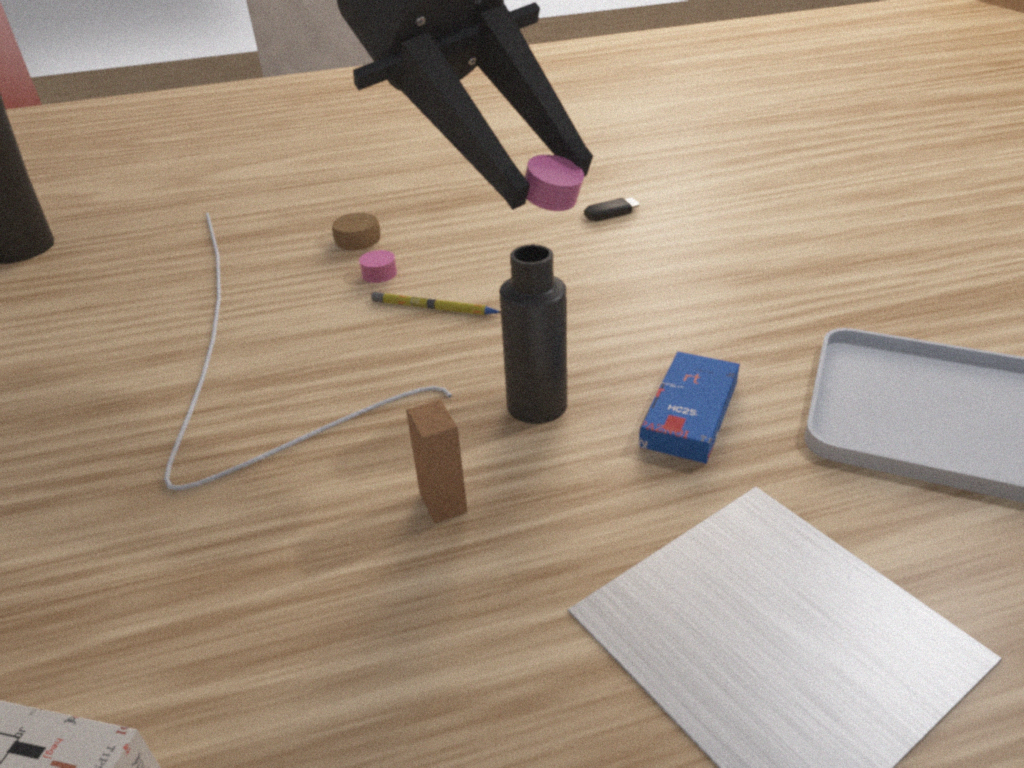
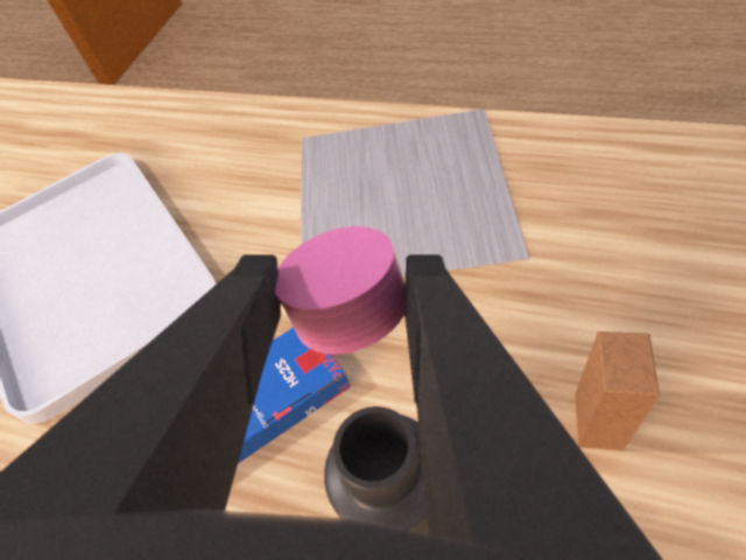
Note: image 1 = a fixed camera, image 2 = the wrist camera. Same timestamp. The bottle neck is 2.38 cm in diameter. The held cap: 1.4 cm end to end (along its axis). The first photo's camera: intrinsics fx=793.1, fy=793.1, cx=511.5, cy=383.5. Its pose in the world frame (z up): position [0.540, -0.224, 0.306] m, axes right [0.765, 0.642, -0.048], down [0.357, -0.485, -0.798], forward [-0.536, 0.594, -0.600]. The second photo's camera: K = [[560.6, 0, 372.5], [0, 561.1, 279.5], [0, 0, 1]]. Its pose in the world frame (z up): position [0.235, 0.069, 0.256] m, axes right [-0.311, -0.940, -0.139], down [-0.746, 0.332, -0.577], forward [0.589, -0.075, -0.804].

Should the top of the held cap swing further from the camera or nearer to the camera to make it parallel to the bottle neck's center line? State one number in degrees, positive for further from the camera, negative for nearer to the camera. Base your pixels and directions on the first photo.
+8

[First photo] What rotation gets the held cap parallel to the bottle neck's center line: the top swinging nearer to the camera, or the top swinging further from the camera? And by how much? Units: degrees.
further, 8°

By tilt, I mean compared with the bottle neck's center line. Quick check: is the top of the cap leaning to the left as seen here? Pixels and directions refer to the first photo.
No.

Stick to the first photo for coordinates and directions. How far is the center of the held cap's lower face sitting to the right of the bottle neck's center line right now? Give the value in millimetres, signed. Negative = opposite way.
+9.9

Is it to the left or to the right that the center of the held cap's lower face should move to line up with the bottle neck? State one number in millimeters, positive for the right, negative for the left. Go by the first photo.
-9.9

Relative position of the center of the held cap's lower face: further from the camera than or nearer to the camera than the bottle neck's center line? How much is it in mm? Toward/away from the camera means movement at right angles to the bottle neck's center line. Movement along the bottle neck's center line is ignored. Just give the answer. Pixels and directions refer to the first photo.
nearer, 16.3 mm

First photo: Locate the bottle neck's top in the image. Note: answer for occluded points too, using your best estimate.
(531, 253)

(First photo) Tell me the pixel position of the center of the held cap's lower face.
(549, 195)

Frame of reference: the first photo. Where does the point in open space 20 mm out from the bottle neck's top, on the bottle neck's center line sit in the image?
(530, 219)

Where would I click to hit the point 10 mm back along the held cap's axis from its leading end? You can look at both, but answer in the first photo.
(553, 177)

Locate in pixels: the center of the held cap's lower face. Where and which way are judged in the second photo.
(351, 309)

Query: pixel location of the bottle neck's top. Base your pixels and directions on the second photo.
(373, 445)

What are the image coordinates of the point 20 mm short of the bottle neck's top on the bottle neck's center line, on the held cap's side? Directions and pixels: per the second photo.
(362, 418)

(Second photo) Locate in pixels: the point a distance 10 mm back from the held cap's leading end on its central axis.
(338, 279)

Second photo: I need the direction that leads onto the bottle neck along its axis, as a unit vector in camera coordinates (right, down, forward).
[0.14, 0.58, 0.80]

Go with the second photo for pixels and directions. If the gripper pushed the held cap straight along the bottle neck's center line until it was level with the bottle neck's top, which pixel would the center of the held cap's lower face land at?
(374, 382)

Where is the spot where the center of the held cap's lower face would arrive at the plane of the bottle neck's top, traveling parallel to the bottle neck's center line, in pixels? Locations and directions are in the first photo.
(550, 267)

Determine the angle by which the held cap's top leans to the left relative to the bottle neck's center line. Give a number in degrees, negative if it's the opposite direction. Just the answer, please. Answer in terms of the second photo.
+3

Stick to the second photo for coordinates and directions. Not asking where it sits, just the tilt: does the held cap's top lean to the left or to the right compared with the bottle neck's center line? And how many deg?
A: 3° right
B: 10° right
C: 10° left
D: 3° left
D

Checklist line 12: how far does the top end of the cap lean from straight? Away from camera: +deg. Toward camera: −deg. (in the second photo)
16°

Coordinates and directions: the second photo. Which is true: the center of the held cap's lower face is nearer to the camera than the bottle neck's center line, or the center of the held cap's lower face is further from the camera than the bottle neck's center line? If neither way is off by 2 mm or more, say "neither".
further

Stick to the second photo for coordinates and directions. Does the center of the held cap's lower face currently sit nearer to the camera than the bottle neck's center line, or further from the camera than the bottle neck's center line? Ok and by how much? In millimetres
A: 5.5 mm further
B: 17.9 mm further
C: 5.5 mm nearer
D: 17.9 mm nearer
B
